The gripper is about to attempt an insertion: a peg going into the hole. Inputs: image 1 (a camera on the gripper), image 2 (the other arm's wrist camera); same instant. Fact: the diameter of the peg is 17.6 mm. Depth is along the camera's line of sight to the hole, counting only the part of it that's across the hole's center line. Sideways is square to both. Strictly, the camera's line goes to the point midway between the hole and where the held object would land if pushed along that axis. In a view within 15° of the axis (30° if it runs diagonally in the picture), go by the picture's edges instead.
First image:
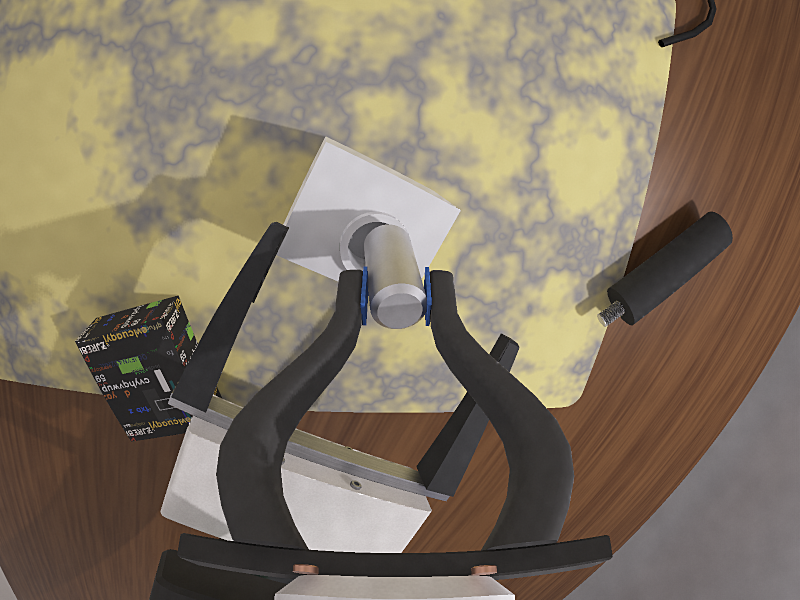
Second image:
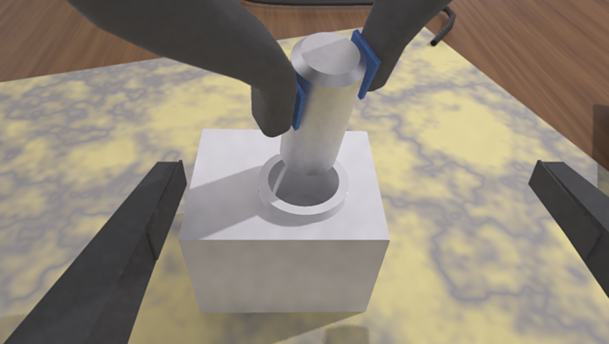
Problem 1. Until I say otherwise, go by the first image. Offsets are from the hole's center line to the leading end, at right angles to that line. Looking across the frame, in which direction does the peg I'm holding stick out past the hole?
To the right.
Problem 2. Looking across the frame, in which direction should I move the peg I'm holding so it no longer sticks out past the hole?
To the left.
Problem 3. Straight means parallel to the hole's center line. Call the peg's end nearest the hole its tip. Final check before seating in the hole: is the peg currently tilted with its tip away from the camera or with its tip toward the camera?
It is tilted with its tip 11° toward the camera.
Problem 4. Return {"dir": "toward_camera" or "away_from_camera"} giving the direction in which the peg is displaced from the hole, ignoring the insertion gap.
{"dir": "toward_camera"}
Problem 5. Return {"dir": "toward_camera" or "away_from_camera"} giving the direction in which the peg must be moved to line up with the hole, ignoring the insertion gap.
{"dir": "away_from_camera"}
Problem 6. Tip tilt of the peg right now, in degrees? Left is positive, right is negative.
-7°
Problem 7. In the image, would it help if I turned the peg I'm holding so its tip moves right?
No
